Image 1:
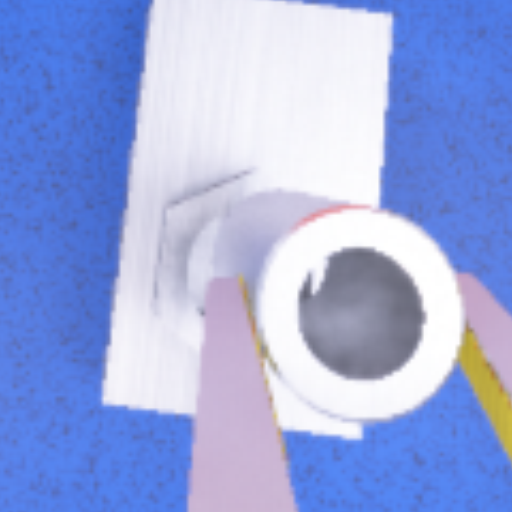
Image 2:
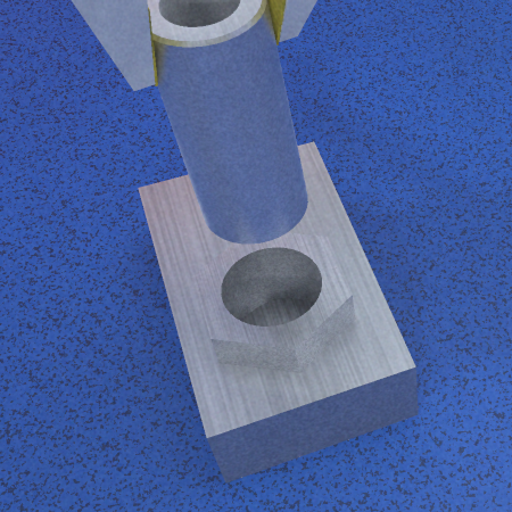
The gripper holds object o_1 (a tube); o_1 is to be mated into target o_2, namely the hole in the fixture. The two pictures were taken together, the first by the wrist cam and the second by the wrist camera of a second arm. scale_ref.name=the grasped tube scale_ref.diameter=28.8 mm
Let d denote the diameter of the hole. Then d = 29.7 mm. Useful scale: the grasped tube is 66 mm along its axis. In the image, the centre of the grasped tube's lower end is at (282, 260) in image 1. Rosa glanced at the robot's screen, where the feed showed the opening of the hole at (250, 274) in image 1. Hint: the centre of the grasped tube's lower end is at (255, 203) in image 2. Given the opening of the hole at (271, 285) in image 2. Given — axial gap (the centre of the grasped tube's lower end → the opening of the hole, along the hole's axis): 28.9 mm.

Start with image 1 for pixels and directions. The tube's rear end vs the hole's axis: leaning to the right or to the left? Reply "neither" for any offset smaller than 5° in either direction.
neither

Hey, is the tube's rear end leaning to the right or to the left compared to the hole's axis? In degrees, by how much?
1° left

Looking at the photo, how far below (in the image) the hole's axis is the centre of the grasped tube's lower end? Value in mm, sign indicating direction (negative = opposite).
-6.0
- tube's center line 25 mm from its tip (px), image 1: (304, 275)
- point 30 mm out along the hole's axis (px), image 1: (273, 291)
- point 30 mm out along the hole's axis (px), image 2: (255, 218)
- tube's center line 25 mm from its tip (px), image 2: (237, 138)
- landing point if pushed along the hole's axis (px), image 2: (271, 268)
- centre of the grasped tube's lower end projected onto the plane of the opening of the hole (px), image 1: (259, 247)
